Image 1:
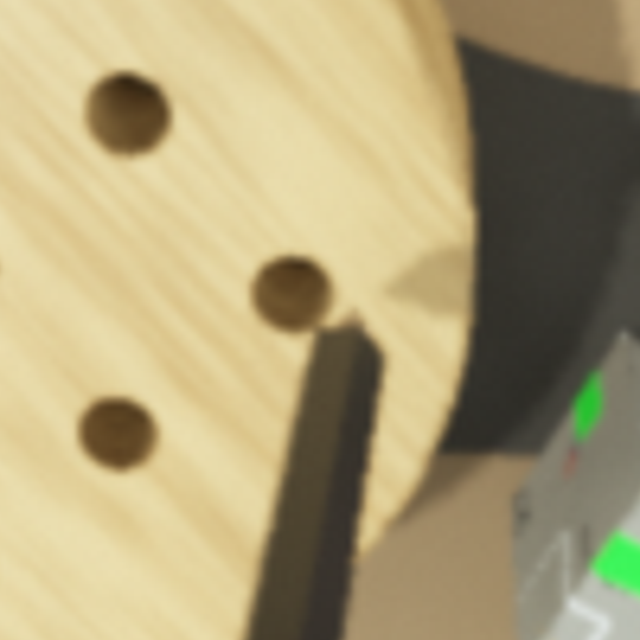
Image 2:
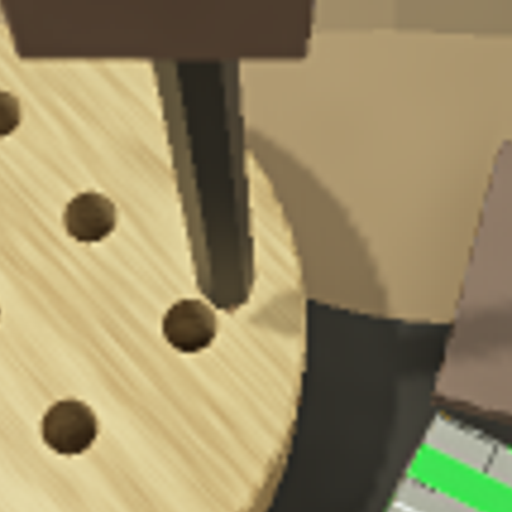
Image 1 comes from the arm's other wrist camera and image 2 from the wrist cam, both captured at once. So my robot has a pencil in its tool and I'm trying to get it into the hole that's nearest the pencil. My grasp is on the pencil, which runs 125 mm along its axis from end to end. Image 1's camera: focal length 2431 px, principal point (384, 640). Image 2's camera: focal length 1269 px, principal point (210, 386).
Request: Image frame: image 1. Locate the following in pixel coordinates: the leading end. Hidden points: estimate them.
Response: (354, 312)

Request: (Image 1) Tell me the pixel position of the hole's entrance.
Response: (292, 295)

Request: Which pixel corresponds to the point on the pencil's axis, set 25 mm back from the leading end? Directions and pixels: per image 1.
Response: (334, 412)

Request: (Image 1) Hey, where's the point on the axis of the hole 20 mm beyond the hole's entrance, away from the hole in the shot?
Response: (281, 371)

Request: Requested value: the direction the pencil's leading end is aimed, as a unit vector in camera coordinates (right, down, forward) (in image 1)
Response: [0.06, -0.49, 0.87]

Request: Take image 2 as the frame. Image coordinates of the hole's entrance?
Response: (189, 325)

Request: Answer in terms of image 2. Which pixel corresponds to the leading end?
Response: (230, 312)

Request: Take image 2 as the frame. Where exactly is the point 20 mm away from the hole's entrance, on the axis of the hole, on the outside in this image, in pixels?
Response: (184, 280)

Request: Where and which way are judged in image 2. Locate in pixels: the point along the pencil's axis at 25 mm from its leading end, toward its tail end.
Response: (222, 251)

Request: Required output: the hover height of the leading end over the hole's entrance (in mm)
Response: 5 mm

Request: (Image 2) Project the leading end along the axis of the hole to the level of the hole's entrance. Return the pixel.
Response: (231, 323)

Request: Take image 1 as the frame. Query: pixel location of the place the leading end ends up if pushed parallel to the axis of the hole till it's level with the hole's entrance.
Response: (356, 294)

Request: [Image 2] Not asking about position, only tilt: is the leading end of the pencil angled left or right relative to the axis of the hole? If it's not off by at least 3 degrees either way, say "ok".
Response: ok

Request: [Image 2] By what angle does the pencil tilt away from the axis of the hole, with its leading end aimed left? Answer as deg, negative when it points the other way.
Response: -2.2

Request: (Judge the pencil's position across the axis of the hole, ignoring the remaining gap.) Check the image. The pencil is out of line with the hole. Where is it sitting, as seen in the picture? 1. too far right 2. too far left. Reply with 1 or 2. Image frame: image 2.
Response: 1

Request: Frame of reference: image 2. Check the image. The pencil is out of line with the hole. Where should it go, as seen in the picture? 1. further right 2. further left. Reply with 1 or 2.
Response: 2
